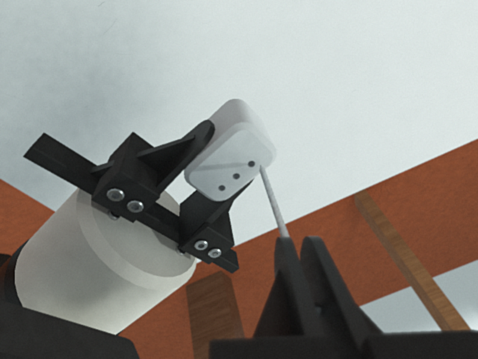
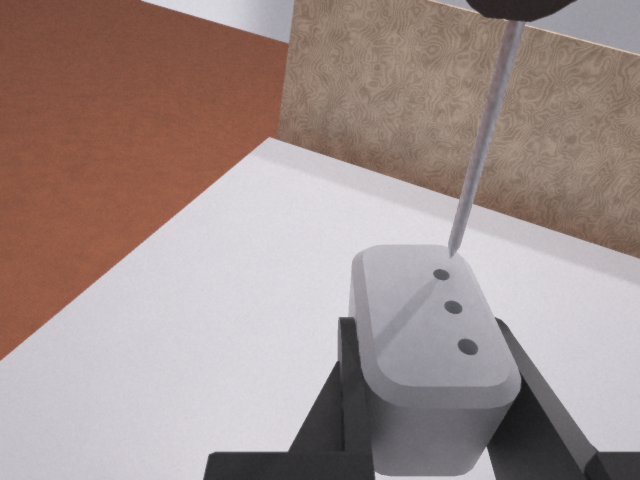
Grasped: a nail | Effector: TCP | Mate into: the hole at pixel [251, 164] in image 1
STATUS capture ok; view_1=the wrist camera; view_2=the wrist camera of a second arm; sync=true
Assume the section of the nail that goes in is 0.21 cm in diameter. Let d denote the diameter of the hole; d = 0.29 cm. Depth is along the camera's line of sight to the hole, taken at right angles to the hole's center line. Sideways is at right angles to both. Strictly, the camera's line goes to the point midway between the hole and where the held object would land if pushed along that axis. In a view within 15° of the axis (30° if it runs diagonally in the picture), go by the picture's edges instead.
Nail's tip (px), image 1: (260, 165)
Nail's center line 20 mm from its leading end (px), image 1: (272, 201)
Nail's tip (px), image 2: (450, 258)
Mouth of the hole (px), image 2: (441, 274)
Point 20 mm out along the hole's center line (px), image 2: (469, 172)
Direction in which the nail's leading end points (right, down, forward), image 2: [0.00, 0.79, 0.62]
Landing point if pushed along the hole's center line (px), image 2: (448, 265)
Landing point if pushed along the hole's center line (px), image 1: (259, 162)
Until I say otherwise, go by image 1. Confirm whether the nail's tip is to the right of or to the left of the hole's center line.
Right
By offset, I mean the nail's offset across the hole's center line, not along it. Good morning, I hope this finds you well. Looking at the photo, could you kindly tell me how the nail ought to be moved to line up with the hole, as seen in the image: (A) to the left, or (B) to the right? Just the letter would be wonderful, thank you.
A
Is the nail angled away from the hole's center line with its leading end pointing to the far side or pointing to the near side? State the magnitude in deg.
0.0°
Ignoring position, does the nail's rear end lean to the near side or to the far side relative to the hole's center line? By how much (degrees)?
0.0°
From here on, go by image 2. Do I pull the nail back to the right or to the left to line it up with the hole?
left
